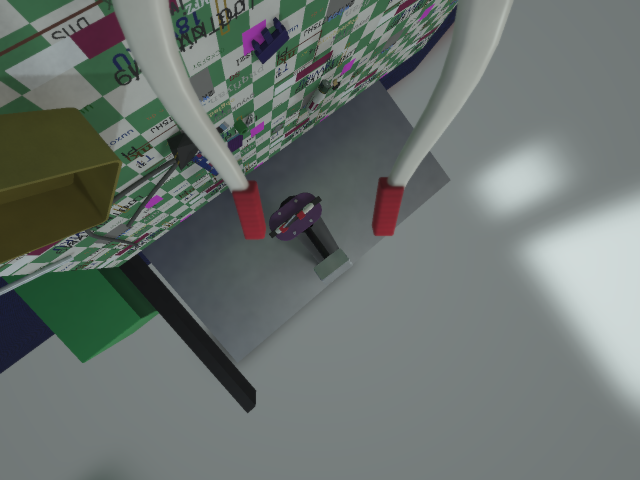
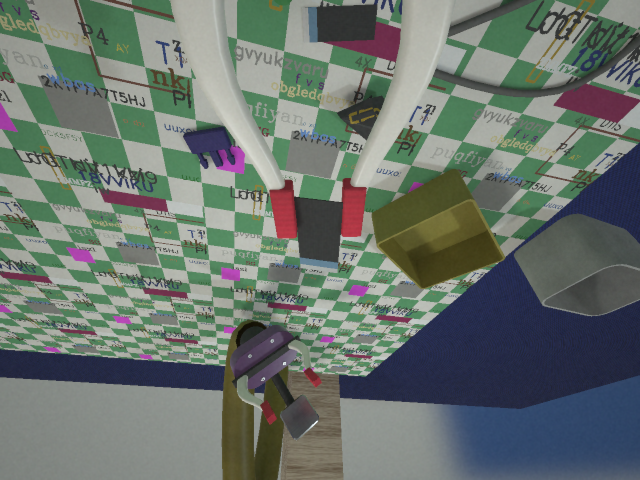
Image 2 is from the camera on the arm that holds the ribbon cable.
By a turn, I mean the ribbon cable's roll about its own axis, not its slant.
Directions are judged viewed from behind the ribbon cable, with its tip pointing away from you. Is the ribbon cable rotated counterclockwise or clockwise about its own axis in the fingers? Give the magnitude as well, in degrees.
10.8° clockwise

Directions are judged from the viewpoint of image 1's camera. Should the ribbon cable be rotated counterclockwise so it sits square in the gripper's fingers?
No

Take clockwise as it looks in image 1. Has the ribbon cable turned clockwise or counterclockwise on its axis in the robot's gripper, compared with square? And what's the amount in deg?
10.8° counterclockwise

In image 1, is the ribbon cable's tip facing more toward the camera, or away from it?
Toward
